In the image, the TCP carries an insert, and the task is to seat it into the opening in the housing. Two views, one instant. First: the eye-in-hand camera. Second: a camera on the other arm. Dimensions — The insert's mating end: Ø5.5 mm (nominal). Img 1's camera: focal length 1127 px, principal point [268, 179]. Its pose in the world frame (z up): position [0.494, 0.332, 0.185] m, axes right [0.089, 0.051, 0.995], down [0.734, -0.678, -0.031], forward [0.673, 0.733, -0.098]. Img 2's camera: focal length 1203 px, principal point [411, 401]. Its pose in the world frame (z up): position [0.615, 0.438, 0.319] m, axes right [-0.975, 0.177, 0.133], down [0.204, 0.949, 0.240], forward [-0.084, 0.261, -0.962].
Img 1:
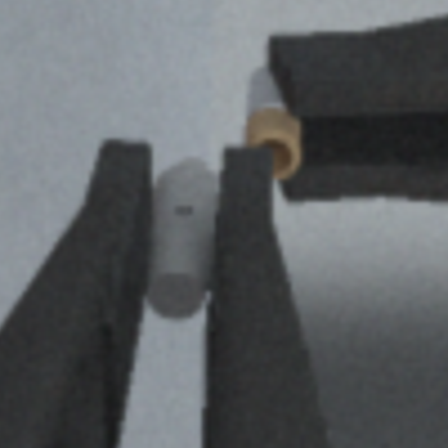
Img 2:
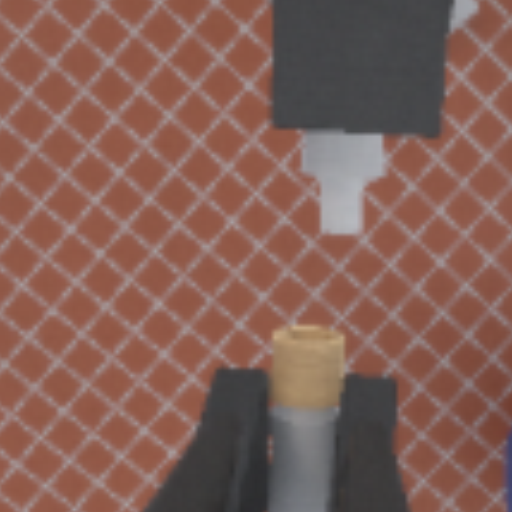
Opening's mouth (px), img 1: [272, 156]
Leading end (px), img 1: [193, 171]
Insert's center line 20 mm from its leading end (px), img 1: [183, 243]
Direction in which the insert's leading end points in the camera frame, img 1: [0.01, -0.49, 0.87]
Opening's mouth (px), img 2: [308, 333]
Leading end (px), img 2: [340, 230]
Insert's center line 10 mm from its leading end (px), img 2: [343, 155]
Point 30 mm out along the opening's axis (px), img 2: [317, 90]
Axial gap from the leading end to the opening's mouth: 11.4 mm
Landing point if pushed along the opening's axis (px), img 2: [336, 314]
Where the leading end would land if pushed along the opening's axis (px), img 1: [198, 137]
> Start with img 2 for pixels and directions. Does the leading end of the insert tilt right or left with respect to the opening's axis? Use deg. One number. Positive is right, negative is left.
0
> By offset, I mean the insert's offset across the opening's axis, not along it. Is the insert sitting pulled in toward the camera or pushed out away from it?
Pushed out away from the camera, 11.7 mm.
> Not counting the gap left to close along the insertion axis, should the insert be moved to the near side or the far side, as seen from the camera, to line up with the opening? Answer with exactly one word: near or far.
near
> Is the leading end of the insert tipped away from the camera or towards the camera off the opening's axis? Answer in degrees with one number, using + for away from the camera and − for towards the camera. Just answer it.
0
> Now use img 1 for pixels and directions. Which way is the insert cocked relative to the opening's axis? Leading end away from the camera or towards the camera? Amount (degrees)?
0 deg
